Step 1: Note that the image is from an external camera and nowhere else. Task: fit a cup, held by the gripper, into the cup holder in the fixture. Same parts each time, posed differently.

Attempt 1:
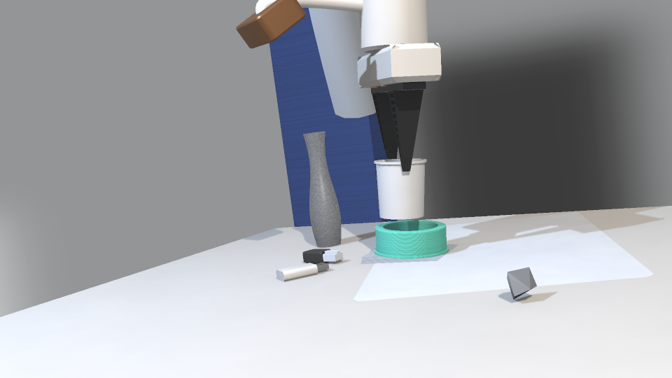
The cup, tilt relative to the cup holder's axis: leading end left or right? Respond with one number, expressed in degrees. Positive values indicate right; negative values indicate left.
-1
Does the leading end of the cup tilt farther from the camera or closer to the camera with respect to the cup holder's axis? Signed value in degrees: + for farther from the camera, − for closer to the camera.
-1
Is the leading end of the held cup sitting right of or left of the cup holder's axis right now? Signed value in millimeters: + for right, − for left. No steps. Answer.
-7.5
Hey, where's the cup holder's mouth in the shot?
(410, 225)

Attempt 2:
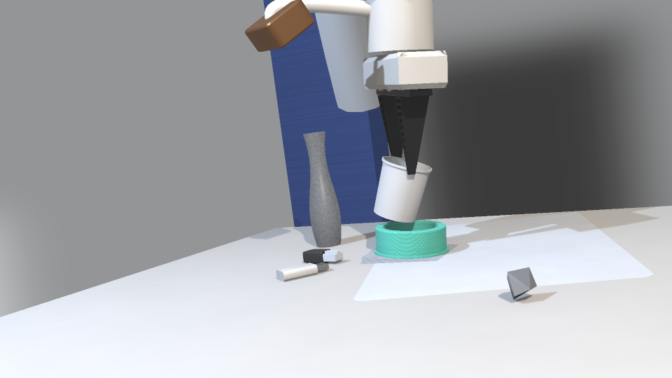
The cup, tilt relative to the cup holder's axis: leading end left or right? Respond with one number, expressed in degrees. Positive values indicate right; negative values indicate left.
-15
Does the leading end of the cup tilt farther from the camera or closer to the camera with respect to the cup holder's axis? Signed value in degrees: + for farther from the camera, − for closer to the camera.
5
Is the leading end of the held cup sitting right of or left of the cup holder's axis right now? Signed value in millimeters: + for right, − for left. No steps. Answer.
-14.3
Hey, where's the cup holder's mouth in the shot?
(410, 225)

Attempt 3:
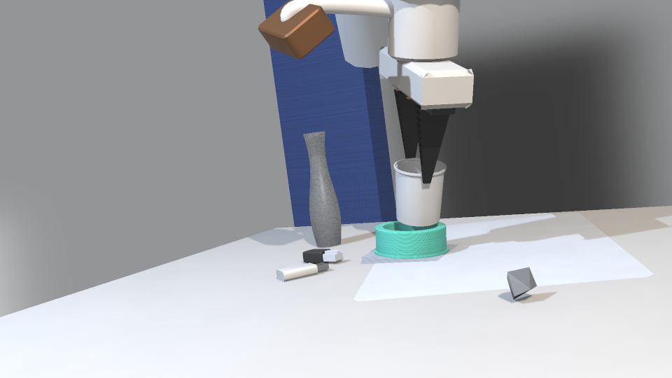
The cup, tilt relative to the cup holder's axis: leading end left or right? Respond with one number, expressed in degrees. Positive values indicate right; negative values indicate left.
-4
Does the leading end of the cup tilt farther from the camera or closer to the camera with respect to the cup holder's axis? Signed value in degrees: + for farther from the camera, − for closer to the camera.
13
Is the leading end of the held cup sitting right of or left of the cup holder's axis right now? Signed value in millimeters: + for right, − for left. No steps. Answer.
7.3
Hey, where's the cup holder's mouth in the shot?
(410, 225)
